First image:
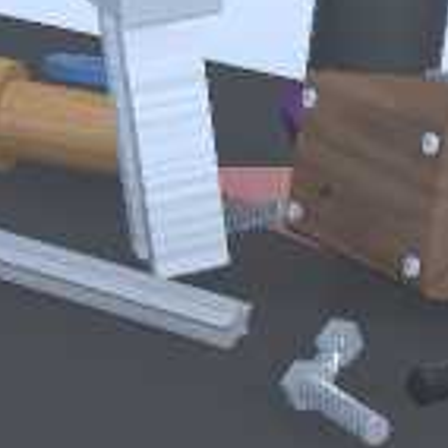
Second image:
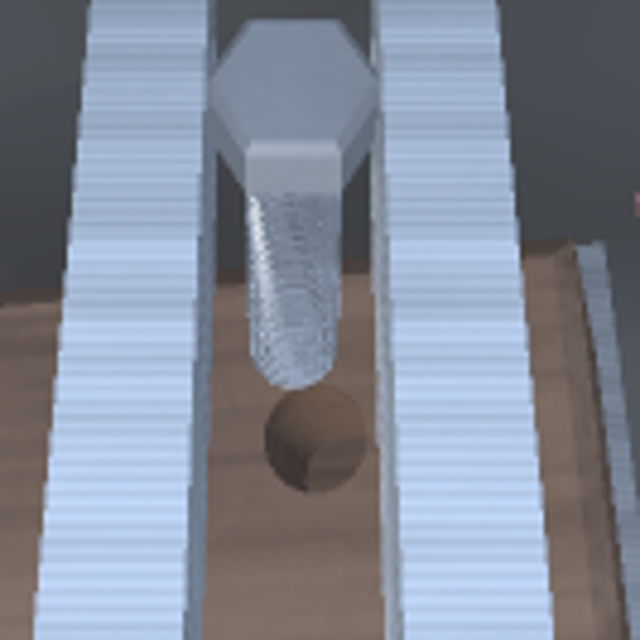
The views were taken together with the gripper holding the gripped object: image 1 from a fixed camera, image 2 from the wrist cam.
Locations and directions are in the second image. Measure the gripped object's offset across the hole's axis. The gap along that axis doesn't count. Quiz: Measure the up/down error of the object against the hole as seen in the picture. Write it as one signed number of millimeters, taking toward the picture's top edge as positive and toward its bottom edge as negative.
+2.8 mm

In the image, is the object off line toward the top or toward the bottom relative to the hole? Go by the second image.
Toward the top

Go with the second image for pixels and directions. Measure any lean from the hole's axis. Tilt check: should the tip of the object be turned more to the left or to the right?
right

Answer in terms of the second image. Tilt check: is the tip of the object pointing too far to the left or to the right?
left

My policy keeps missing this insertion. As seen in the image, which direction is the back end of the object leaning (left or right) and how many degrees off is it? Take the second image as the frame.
Right, 9 degrees

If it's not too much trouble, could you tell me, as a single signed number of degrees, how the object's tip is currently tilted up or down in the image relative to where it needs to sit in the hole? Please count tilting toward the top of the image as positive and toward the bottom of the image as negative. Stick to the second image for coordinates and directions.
-16°

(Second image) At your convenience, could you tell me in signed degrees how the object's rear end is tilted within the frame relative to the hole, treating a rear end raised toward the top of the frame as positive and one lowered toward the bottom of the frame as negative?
+16°

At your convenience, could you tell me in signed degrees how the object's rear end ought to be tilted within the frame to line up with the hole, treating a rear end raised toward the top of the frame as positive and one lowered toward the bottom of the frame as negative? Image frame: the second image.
-16°
